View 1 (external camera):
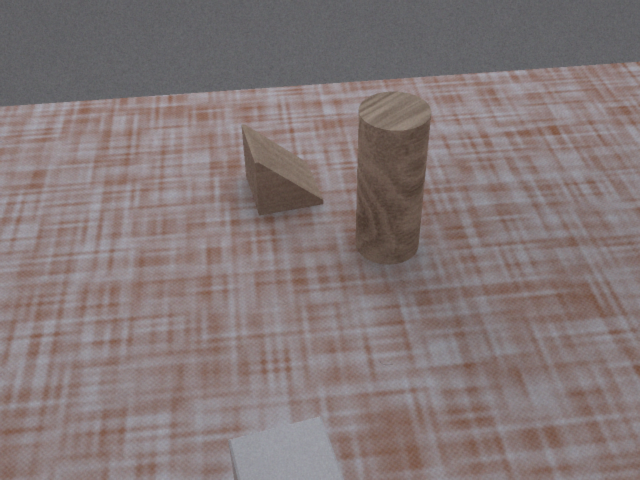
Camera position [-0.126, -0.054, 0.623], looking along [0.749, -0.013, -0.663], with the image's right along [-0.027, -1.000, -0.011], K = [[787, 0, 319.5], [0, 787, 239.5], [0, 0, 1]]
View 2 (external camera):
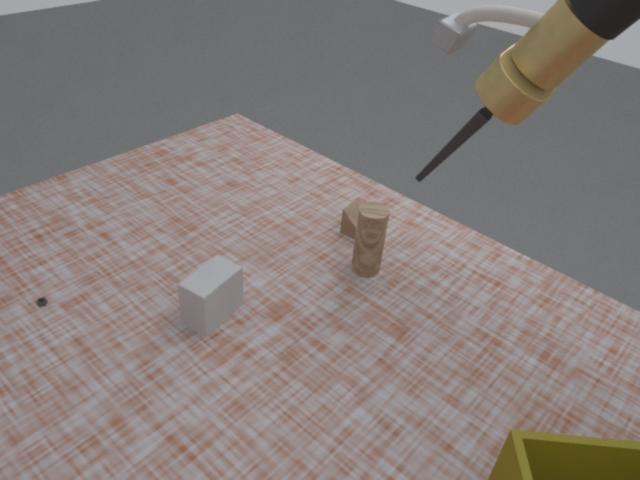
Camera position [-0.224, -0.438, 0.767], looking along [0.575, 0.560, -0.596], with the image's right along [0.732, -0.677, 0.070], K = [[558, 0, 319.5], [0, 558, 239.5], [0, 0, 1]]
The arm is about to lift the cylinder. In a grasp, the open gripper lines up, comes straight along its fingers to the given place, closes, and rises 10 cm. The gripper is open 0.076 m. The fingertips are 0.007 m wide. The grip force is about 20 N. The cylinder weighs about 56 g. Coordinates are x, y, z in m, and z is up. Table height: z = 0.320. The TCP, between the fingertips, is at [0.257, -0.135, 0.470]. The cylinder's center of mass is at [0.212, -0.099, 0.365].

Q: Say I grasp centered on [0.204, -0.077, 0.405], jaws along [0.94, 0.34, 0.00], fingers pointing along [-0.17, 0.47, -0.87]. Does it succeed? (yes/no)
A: no
